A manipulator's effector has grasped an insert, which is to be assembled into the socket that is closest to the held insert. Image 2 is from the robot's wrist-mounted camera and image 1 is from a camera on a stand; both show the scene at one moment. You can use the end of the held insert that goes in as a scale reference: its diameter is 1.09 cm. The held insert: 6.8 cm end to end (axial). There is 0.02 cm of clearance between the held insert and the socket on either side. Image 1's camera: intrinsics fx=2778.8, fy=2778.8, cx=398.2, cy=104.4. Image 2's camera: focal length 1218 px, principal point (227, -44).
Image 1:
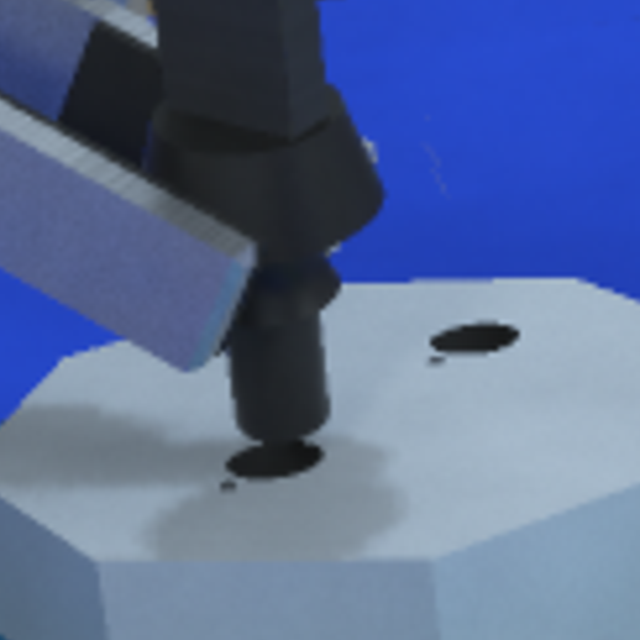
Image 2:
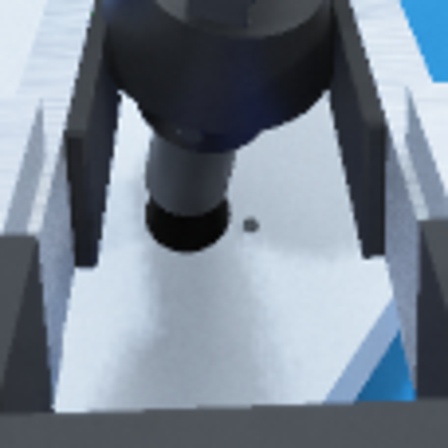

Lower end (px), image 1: (283, 418)
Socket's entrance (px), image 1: (274, 459)
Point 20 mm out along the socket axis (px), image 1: (253, 293)
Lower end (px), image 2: (185, 182)
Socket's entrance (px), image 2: (187, 213)
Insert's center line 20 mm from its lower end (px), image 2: (207, 80)
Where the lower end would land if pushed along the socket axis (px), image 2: (187, 202)
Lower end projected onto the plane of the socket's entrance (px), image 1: (288, 460)
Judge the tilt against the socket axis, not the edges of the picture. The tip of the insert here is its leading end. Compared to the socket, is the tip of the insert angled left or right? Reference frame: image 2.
Left.
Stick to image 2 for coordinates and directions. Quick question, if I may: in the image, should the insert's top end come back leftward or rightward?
It should come back 10.3° leftward.
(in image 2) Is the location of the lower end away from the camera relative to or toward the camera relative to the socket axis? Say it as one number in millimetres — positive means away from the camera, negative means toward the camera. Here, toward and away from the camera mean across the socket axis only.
2
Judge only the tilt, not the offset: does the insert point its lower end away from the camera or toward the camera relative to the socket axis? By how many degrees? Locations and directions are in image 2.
4.8° toward
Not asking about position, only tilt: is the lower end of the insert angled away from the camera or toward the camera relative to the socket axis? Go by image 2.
Toward
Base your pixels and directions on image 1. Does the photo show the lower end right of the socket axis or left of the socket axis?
Right
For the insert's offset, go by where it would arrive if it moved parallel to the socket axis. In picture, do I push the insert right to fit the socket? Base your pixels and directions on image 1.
No
